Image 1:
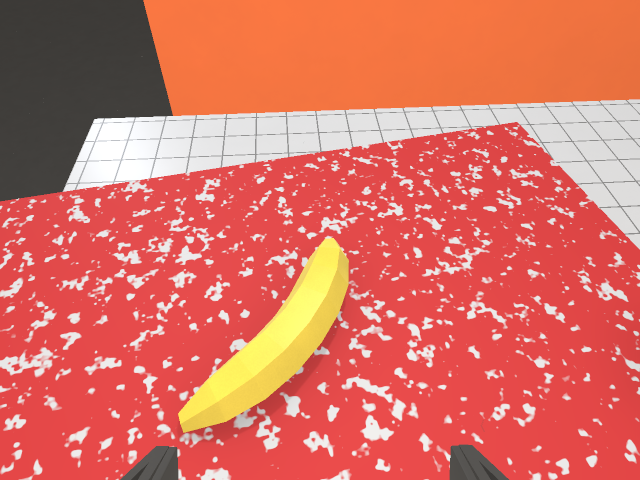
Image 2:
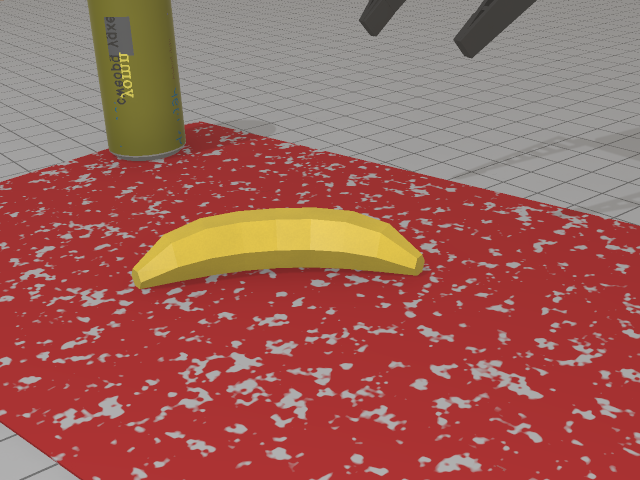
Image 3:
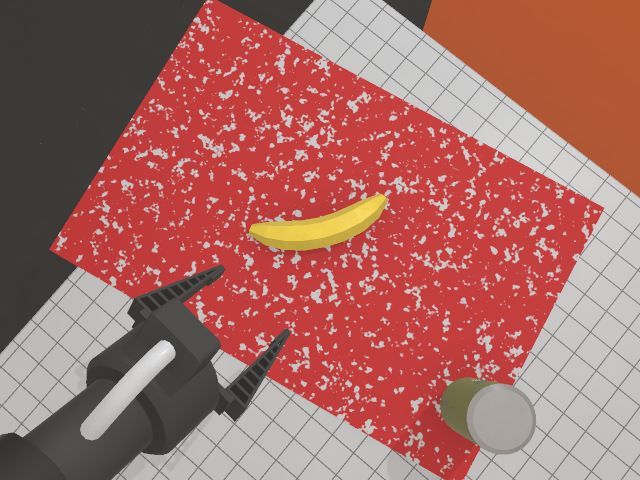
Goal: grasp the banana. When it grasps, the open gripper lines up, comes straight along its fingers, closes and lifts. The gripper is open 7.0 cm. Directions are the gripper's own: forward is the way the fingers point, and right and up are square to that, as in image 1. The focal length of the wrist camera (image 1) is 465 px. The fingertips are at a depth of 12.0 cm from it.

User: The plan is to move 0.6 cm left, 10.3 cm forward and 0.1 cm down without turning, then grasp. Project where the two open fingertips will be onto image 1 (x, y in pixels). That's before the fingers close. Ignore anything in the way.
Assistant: (227, 336) and (374, 335)

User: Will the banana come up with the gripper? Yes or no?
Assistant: No

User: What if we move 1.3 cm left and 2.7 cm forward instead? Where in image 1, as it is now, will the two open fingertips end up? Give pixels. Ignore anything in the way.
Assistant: (162, 414) and (383, 413)

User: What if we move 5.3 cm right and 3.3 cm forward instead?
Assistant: (369, 404) and (579, 403)

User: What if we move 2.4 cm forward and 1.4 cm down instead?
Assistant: (202, 461) and (425, 460)

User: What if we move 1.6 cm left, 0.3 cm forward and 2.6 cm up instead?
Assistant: (116, 367) and (387, 366)
